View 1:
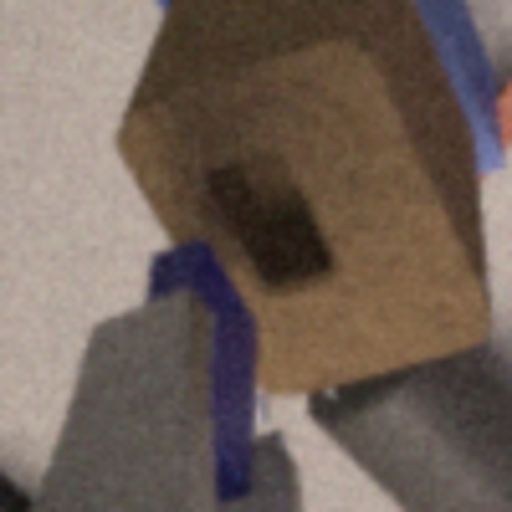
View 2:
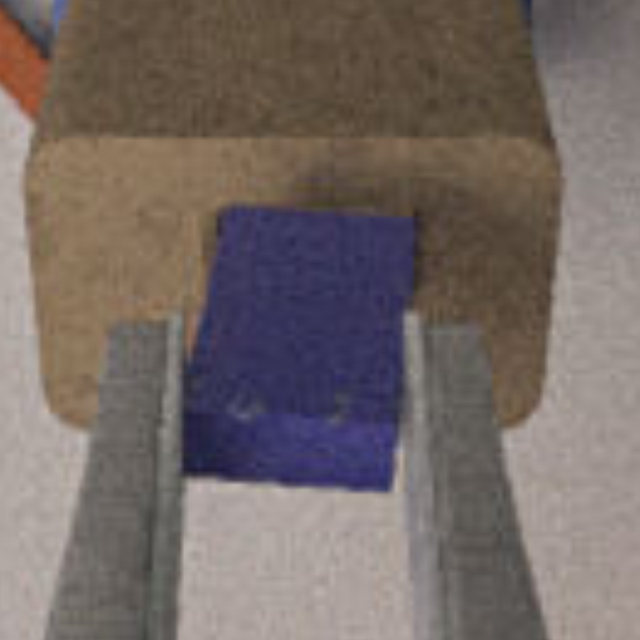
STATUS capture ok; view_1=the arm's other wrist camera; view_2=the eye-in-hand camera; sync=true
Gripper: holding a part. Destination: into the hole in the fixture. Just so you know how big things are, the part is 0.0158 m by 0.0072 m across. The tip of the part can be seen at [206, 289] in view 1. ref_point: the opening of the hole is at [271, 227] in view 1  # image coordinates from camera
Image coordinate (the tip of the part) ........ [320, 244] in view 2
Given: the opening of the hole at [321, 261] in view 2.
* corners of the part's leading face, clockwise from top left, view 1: [149, 253], [203, 234], [260, 324], [208, 341]
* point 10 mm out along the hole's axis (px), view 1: [262, 276]
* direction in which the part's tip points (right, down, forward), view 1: [0.03, -0.53, 0.85]
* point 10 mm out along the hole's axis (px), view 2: [322, 328]
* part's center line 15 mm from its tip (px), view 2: [301, 360]
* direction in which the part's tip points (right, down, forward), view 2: [0.11, -0.48, 0.87]
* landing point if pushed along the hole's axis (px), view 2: [319, 187]
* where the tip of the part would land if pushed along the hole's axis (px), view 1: [215, 247]
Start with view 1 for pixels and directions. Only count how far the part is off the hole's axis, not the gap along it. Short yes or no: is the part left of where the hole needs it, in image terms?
Yes
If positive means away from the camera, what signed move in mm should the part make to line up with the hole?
-5 mm
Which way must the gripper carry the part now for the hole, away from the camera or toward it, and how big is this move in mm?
Toward the camera, 5 mm.
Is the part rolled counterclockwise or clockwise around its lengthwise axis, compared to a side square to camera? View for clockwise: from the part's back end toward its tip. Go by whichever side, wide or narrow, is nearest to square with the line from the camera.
counterclockwise
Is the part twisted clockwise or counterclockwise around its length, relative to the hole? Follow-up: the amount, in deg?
0.0°
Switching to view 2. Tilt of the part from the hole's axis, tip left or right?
right
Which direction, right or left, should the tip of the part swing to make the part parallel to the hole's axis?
left
